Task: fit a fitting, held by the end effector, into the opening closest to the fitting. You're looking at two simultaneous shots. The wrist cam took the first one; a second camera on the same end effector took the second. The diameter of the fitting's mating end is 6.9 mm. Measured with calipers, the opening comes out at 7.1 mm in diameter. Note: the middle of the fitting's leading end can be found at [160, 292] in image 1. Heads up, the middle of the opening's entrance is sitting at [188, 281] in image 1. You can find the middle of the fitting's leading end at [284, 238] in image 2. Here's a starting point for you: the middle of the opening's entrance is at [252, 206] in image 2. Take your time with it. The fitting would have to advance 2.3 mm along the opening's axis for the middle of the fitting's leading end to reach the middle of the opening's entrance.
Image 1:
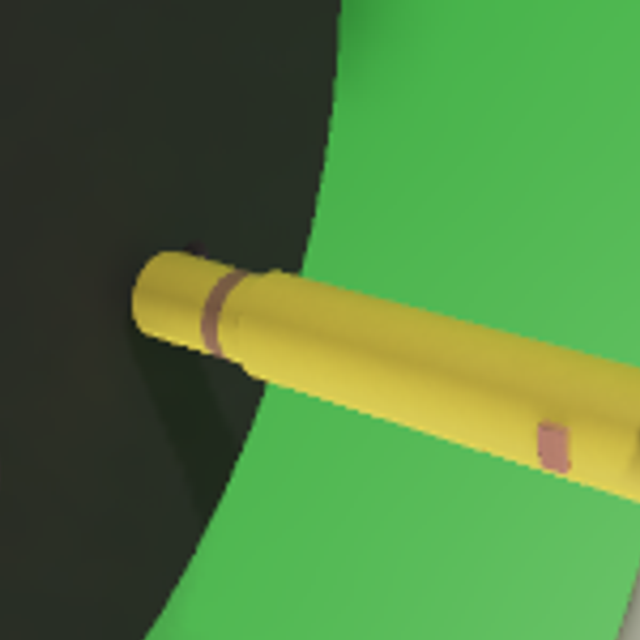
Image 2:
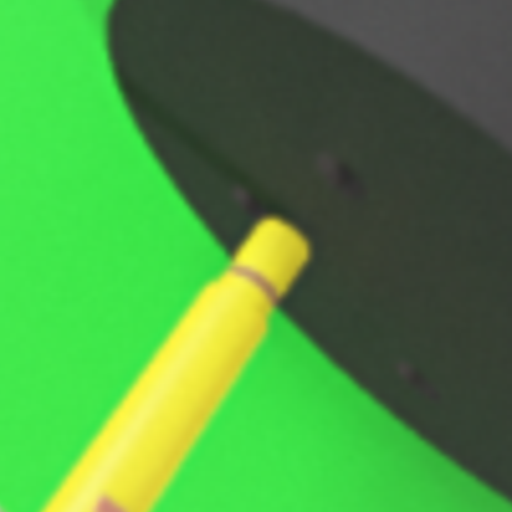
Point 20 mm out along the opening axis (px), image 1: [405, 334]
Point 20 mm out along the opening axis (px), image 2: [146, 315]
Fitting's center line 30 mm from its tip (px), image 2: [149, 435]
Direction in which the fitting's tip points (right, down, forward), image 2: [0.58, -0.69, 0.44]
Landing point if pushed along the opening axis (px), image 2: [296, 225]
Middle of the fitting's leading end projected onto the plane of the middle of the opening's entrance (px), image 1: [135, 285]
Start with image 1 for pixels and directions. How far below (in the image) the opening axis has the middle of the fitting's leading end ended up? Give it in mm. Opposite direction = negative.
+1.4
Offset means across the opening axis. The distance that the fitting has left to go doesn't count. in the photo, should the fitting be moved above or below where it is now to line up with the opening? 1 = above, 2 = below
1
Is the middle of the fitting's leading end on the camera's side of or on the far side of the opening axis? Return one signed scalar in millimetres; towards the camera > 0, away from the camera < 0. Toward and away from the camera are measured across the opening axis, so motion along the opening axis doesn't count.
+9.3
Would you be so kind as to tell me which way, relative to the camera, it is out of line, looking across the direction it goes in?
Toward the camera
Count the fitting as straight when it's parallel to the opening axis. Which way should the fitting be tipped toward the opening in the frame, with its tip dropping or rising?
dropping
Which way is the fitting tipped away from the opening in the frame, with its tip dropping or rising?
rising
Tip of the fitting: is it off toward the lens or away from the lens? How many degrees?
Away from the lens, 12.9°
